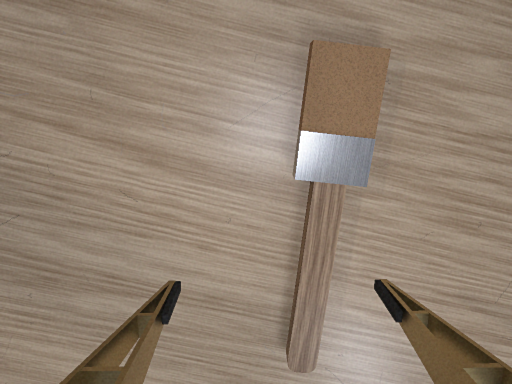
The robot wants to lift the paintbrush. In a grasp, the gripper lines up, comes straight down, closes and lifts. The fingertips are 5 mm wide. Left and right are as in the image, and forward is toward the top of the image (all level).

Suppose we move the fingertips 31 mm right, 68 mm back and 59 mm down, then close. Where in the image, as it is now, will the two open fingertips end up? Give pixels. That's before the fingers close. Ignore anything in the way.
[254, 339] and [386, 338]

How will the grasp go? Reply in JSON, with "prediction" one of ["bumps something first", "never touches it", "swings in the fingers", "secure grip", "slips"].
{"prediction": "secure grip"}

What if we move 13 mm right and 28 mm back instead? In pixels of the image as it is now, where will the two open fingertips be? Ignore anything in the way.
[214, 342] and [399, 340]

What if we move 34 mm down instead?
[193, 253] and [353, 252]
